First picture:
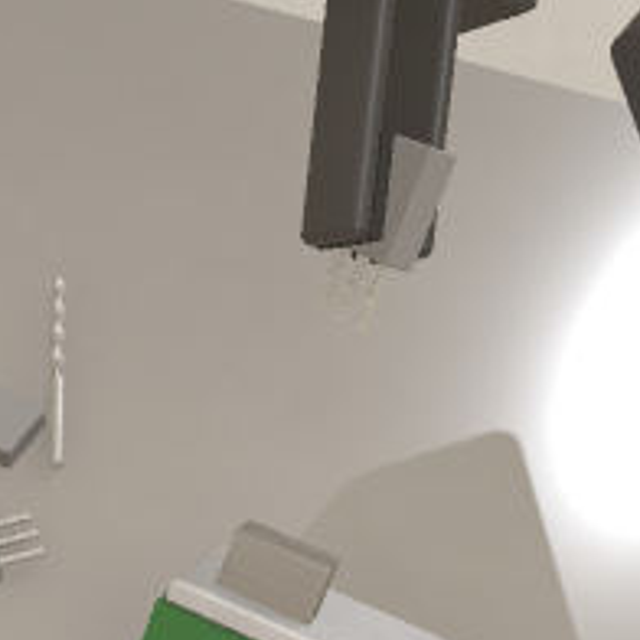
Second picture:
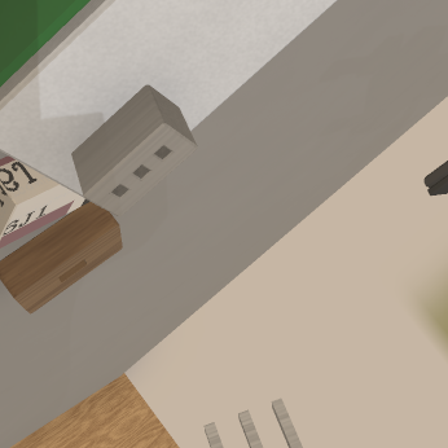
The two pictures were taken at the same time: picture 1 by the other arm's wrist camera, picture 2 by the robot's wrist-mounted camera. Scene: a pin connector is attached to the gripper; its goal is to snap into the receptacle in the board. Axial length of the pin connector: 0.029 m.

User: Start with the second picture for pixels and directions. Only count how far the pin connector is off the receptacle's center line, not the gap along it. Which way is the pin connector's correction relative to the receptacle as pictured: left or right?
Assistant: Left
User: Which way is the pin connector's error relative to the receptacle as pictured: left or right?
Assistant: Right
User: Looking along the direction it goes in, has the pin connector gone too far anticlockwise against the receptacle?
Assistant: No
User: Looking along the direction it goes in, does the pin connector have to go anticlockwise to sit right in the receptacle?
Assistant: Yes
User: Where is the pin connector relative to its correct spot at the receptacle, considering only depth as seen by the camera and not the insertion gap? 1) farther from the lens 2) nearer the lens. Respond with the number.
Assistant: 1
